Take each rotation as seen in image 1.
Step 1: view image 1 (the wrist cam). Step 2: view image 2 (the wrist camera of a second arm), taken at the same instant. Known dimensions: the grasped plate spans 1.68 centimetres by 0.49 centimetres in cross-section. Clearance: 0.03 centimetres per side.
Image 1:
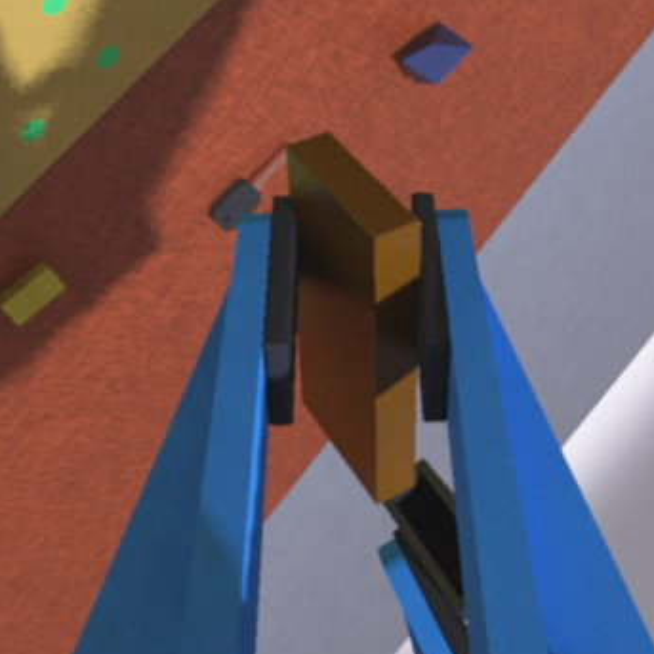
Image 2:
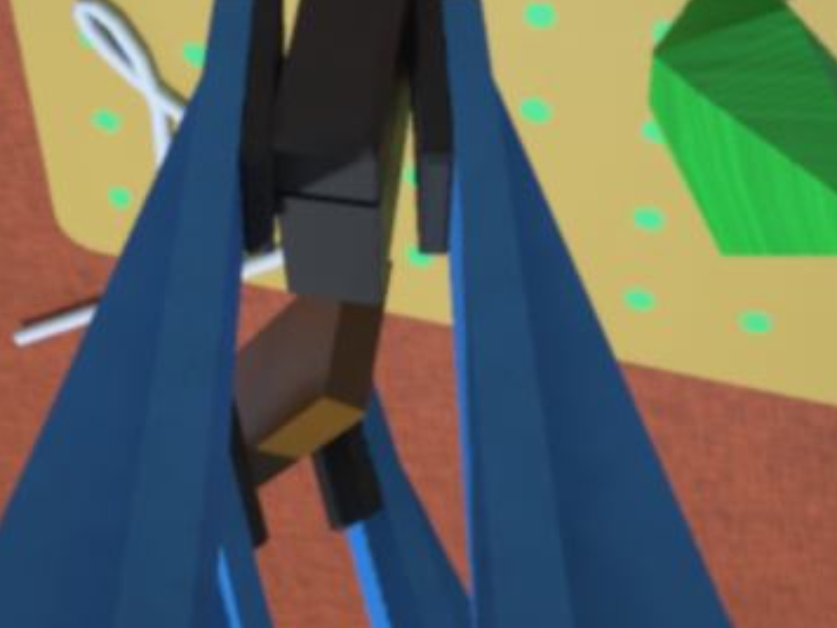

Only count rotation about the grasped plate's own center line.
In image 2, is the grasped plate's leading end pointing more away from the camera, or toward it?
Toward

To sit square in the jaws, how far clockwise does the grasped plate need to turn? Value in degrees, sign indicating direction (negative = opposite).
30

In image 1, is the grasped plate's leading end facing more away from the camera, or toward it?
Away
